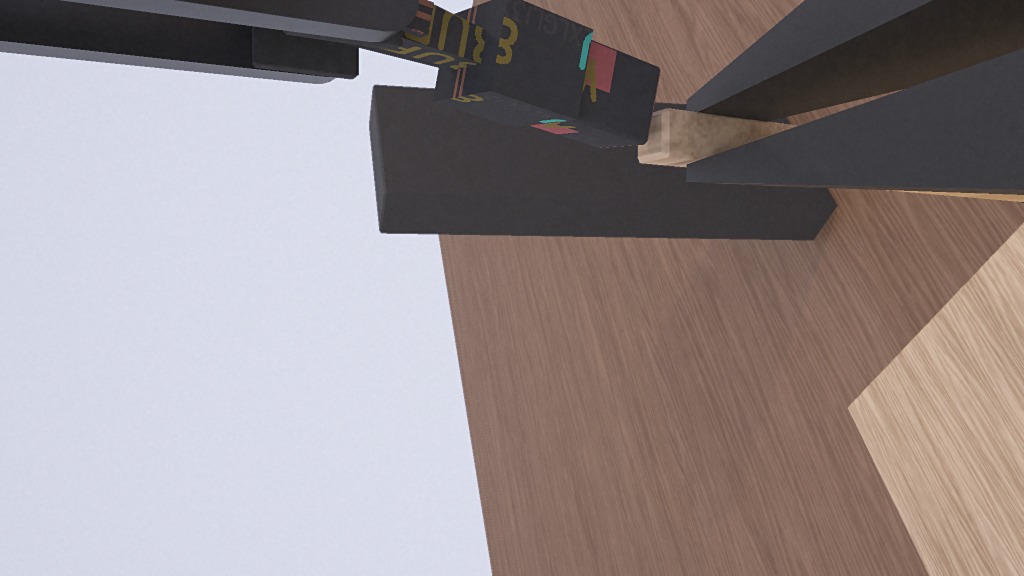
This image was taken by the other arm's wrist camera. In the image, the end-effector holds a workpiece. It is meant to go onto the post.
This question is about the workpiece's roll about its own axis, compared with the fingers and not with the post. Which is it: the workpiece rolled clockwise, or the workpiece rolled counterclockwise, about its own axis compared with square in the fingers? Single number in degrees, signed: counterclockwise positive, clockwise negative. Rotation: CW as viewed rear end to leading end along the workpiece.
-5
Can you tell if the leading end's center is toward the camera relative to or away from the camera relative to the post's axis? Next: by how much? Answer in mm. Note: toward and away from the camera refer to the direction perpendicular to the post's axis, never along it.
Away, 2.0 mm
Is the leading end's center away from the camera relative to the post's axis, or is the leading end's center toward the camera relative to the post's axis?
Away
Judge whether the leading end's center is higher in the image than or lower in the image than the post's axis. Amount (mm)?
Higher, 4.0 mm
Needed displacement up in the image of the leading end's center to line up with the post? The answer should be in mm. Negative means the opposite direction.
-4.0
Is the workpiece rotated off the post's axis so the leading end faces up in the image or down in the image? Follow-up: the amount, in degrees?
Down, 9 deg
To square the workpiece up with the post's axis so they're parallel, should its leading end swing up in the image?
Yes
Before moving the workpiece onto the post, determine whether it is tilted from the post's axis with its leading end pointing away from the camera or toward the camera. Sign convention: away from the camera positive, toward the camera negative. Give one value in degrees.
3
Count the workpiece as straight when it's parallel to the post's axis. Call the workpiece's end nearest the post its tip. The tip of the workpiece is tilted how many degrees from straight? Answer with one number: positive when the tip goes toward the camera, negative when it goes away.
-3°
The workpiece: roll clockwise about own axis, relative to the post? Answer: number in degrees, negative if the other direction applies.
5
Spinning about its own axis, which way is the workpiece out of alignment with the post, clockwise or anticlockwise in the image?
It's out clockwise.
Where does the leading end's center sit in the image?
(629, 109)
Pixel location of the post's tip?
(649, 135)
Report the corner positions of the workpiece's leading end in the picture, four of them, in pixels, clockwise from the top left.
(611, 75), (662, 66), (648, 145), (598, 148)
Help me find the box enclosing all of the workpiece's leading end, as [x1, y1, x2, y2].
[598, 66, 662, 148]
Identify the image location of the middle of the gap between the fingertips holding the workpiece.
(377, 30)
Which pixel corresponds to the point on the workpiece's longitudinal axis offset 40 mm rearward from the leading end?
(421, 34)
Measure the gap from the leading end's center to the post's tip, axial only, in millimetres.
3.5 mm
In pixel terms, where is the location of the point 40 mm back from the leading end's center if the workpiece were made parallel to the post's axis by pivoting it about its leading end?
(408, 80)
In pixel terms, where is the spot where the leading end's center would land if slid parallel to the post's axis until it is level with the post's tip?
(645, 111)
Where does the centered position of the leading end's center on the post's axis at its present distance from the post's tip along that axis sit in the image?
(632, 133)
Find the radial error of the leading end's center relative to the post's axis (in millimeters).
4.5 mm
